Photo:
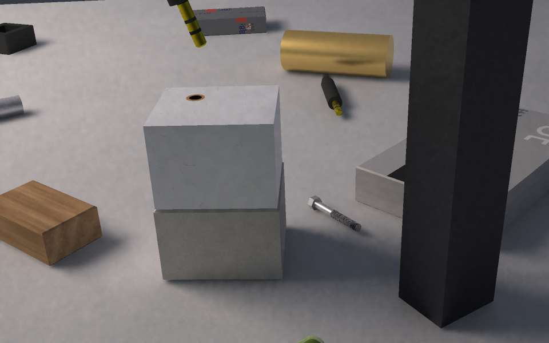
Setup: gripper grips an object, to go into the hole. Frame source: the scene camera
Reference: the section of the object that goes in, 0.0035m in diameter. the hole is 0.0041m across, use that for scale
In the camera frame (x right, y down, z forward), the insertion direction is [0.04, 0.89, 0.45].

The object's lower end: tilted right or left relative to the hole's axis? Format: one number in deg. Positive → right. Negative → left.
19
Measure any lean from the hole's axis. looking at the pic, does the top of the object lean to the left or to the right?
left
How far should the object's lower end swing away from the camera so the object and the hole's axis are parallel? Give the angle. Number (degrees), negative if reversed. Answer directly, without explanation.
3
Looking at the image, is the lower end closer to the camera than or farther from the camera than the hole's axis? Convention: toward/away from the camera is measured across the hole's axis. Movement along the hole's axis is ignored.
Closer
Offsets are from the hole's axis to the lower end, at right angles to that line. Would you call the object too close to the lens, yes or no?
Yes
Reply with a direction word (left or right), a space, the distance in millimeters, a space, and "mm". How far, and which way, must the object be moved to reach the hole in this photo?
left 3.5 mm
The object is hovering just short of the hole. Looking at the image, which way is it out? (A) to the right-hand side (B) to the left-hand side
A
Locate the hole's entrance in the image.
(195, 97)
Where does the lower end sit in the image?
(201, 45)
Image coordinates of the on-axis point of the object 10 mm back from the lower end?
(187, 13)
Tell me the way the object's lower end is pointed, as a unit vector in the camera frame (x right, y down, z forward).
[0.37, 0.84, 0.40]
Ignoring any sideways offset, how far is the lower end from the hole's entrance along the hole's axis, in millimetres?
19.2 mm
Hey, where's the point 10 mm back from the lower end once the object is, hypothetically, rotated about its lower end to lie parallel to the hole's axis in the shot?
(198, 11)
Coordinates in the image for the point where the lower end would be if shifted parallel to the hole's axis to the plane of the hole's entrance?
(207, 107)
